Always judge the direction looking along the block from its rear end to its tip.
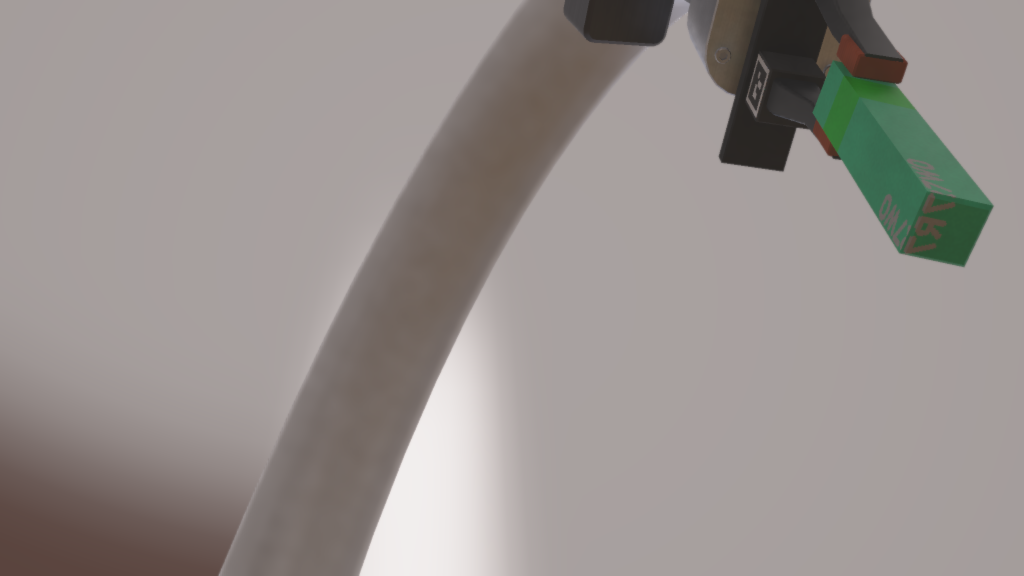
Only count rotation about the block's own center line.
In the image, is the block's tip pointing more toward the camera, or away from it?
toward

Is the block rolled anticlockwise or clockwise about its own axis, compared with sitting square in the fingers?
anticlockwise
